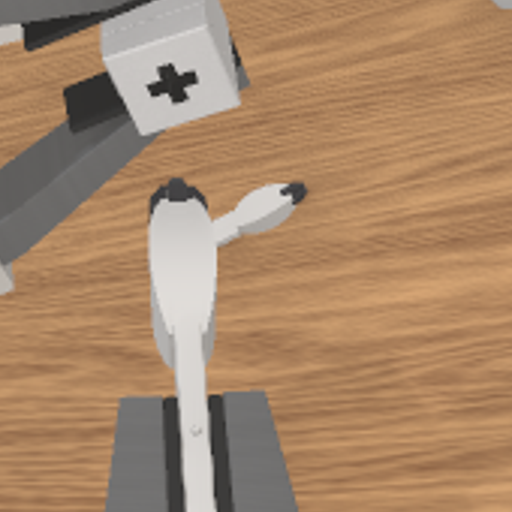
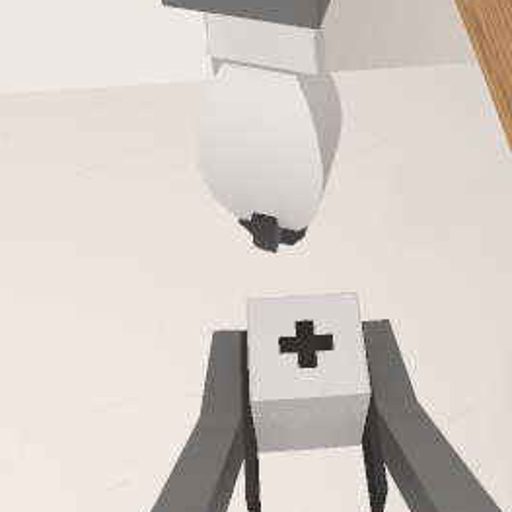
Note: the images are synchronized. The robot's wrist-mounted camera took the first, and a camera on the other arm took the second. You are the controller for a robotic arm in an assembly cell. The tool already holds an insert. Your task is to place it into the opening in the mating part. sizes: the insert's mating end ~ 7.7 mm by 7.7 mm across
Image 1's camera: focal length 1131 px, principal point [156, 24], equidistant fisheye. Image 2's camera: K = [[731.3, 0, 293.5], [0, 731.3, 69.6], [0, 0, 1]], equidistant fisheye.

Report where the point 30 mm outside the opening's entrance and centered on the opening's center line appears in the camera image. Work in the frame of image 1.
[184, 219]

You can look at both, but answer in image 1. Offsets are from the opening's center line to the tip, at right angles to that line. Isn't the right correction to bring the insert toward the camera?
No

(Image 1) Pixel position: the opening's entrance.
[172, 84]

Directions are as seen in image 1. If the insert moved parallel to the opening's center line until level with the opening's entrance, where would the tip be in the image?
[166, 66]

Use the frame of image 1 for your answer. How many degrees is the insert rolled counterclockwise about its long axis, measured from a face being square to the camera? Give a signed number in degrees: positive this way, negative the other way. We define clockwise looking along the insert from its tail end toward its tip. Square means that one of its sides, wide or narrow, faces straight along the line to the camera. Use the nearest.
-2

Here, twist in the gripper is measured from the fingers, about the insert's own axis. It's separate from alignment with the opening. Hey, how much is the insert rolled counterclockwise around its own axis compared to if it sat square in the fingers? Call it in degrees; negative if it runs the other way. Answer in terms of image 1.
0

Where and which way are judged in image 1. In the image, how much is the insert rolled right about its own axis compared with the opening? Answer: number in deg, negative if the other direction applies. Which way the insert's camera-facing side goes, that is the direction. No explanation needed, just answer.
19

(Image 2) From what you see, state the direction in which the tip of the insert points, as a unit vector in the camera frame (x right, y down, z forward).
[0.01, 0.74, 0.67]

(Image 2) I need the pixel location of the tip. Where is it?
[275, 237]

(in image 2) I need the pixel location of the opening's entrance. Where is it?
[306, 343]

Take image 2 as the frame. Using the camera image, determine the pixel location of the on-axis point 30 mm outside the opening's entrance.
[306, 224]

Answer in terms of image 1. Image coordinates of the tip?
[176, 189]

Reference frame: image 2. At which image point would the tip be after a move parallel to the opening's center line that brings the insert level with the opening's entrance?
[281, 344]
